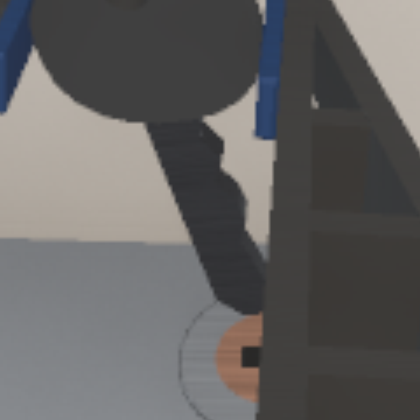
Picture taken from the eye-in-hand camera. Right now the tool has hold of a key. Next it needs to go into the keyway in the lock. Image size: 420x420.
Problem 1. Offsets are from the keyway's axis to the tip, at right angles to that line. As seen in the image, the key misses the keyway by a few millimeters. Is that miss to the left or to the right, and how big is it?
To the left, 1.5 mm
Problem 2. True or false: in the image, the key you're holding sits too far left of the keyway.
True
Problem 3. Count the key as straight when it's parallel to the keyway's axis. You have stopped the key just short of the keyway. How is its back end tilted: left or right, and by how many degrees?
Left, 9.7°
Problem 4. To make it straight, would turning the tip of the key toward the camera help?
No
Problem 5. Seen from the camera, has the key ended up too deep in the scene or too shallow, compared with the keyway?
Too deep
